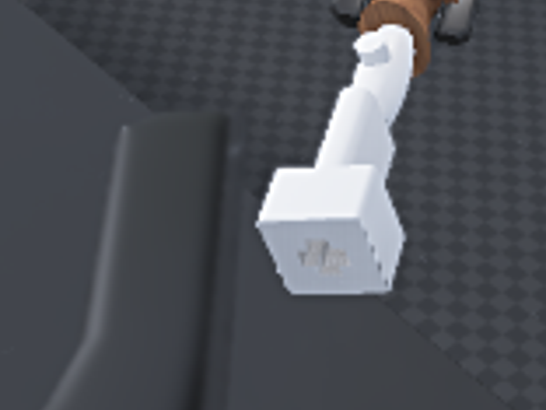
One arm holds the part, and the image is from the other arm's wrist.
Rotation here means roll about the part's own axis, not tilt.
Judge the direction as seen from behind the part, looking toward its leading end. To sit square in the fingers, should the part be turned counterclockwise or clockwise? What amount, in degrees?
21° counterclockwise
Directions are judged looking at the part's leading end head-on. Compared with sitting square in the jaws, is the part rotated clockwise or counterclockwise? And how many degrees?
21° counterclockwise
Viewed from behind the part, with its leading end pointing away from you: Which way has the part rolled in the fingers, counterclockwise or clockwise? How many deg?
21° clockwise
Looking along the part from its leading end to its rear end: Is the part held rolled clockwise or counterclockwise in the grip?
counterclockwise
